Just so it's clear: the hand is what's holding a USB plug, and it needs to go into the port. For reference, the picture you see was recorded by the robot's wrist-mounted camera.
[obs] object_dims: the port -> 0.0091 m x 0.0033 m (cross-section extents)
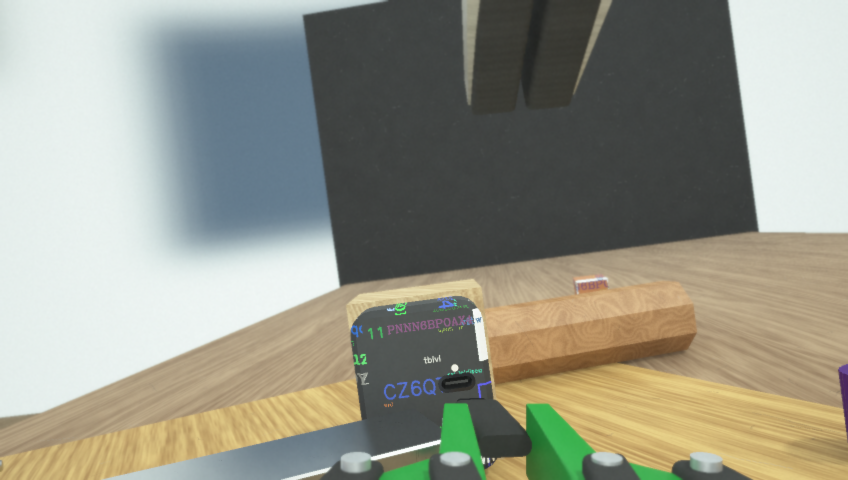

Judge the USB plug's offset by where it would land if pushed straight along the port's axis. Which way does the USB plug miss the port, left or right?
right

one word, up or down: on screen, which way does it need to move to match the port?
up

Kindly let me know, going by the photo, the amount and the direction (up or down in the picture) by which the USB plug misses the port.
Down, 2 mm

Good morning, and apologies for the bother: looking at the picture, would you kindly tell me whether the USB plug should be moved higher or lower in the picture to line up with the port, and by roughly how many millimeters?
Higher, by 2 mm

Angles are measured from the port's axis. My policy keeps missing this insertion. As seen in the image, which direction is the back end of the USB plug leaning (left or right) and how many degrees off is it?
Right, 7 degrees

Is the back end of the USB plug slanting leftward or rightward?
It slants rightward.

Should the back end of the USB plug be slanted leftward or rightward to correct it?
It should be slanted leftward.

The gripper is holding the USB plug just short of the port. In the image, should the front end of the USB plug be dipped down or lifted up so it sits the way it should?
up

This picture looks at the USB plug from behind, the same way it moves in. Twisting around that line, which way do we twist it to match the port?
Counterclockwise.

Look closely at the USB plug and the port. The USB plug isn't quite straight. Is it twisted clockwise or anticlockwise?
clockwise

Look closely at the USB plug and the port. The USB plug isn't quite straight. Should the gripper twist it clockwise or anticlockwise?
anticlockwise
